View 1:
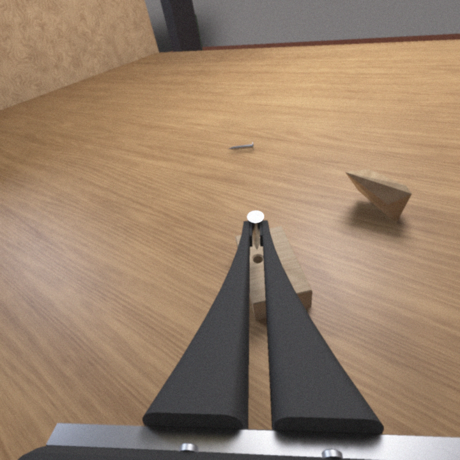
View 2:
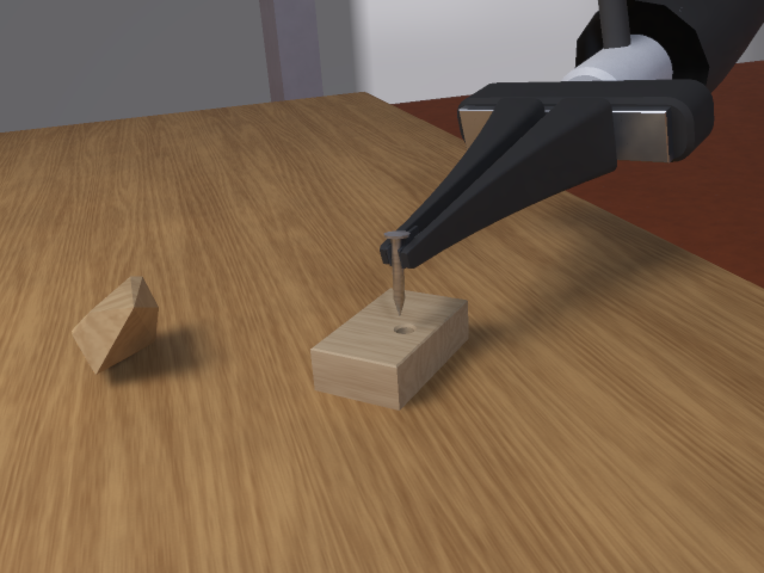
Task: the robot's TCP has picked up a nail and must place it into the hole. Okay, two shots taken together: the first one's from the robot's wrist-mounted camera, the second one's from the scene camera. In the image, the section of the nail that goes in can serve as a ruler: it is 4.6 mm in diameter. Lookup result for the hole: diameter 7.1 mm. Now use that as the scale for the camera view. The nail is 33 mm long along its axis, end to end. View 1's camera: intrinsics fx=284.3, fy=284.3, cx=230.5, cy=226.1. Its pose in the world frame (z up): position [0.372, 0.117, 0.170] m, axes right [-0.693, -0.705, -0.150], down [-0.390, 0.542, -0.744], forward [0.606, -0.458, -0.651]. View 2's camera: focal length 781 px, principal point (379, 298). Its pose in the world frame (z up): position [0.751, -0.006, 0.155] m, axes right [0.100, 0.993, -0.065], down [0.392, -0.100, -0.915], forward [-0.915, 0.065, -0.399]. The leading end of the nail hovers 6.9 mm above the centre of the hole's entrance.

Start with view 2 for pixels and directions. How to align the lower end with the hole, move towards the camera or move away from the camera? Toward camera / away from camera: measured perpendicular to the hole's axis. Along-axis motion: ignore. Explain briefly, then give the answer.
View 2: lower end at (399, 315), hole at (405, 328)
View 1: lower end at (256, 249), hole at (257, 258)
Let g be the gap along the axis, d the offset away from view 2's camera, and s the offset to the right in view 2
s ≈ -1.8 mm
In view 2 it looks 5.4 mm out along the axis: 0.9 g + 0.44 d = 5.4
In view 1 it looks 6.6 mm out along the axis: 0.67 g - 0.59 d - 0.45 s = 6.6
Solving: g = 6.9 mm, d = -1.9 mm
So: Away

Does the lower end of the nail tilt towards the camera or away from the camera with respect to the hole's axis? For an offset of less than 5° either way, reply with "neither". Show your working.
Lower end at (399, 315)
30 mm back along its center line: (397, 240)
If it were straight, that would be at (395, 243)
The difference has a component of 3.1 px away from the camera
At about 0.88 px/mm, that's 3.1 / 0.88 = 3.5 mm
Its rear end leans asin(3.5 / 30) = 7° that way, so its lower end points towards the camera
So: Towards

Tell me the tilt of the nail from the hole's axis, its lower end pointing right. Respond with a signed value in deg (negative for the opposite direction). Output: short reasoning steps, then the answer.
Lower end at (399, 315)
30 mm back along its center line: (397, 240)
If it were straight, that would be at (395, 243)
The difference has a component of 1.8 px right
At about 2.64 px/mm, that's 1.8 / 2.64 = 0.7 mm
Its rear end leans asin(0.7 / 30) = 1° that way, so its lower end points left
So: -1

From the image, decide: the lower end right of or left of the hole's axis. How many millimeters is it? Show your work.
Lower end at (399, 315), hole at (405, 328)
Gap along the axis ≈ 6.9 mm
Pushed straight in, it lands at (400, 331)
Its miss has a component of 4.4 px left
Scale that way ≈ 2.52 px/mm
Offset = 4.4 / 2.52 = 1.7 mm
So: Left, 1.7 mm

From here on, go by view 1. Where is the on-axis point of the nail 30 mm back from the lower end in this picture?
(255, 219)

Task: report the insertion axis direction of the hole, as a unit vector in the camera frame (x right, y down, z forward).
[0.15, 0.74, 0.65]

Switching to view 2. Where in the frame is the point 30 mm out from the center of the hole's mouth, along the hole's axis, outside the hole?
(401, 258)

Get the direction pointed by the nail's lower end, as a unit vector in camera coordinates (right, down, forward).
[0.04, 0.96, 0.29]

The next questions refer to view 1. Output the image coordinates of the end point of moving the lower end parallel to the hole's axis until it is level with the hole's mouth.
(257, 256)

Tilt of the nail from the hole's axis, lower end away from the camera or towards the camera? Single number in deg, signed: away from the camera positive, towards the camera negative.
6

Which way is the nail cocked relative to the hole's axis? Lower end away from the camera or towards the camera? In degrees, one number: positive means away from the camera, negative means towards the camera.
6
